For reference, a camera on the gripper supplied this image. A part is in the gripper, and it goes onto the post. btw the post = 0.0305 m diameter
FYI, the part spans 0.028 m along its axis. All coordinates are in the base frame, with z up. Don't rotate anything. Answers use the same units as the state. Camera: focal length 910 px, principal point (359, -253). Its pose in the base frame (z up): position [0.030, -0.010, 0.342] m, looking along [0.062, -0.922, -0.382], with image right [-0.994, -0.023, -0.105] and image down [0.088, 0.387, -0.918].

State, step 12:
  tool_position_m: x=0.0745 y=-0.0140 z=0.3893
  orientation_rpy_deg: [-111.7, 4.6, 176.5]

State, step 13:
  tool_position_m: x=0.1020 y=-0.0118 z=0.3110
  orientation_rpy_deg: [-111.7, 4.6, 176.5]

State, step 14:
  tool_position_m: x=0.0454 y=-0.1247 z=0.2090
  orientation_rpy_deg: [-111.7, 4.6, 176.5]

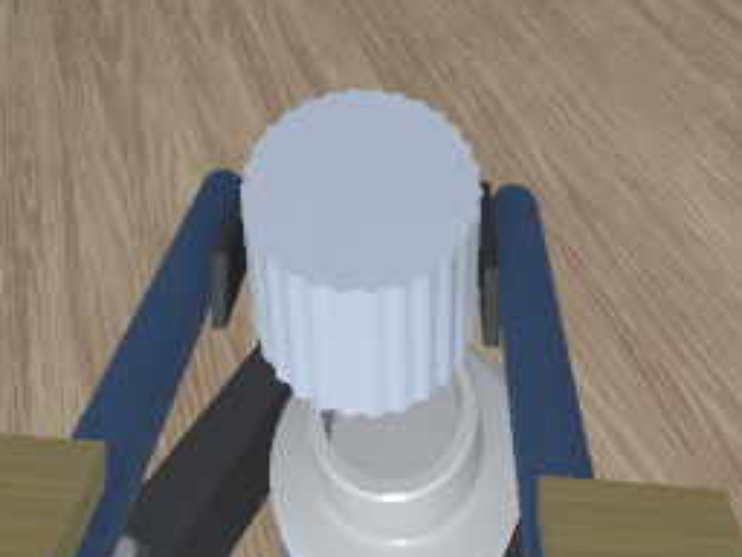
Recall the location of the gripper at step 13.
x=0.1020 y=-0.0118 z=0.3110

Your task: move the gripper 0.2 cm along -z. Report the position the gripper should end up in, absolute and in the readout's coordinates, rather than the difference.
x=0.0454 y=-0.1247 z=0.2070
